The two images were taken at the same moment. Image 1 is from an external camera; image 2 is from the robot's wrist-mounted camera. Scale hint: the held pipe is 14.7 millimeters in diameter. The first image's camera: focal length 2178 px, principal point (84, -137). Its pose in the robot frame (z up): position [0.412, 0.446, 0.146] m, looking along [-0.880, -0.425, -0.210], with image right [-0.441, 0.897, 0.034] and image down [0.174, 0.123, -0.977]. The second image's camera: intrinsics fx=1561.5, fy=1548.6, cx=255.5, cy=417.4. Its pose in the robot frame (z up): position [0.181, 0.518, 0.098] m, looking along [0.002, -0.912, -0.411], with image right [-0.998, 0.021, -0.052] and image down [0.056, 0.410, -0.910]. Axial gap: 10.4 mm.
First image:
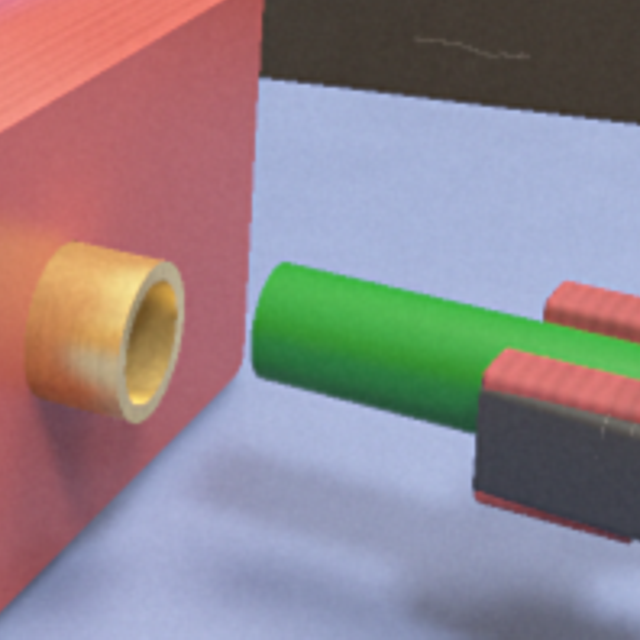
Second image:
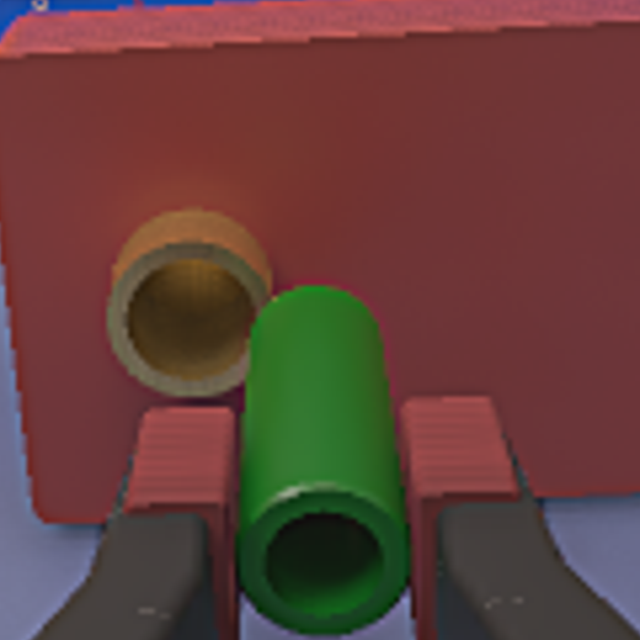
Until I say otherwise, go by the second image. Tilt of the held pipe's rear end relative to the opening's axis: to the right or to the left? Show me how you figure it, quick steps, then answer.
Leading end at (315, 348)
30 mm back along its center line: (320, 469)
If it were straight, that would be at (333, 468)
The difference has a component of 13.5 px to the left
At about 10.9 px/mm, that's 13.5 / 10.9 = 1.2 mm
Its rear end leans asin(1.2 / 30) = 2° that way, so its leading end points to the right
=> Left
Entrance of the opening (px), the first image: (151, 341)
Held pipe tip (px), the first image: (274, 320)
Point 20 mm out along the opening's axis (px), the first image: (308, 379)
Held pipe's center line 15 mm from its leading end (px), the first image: (388, 348)
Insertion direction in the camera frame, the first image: [-0.90, -0.12, 0.43]
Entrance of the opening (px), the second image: (191, 321)
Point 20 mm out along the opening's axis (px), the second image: (187, 388)
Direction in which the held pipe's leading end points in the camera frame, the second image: [0.02, -0.41, 0.91]
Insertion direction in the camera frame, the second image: [-0.02, -0.41, 0.91]
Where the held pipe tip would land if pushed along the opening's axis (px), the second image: (310, 315)
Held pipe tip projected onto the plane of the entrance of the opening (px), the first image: (197, 302)
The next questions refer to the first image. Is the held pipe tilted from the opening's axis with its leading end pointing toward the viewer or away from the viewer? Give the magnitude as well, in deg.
2° away
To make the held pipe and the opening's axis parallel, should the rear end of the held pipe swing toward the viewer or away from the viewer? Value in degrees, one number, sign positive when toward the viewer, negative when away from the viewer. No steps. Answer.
-2
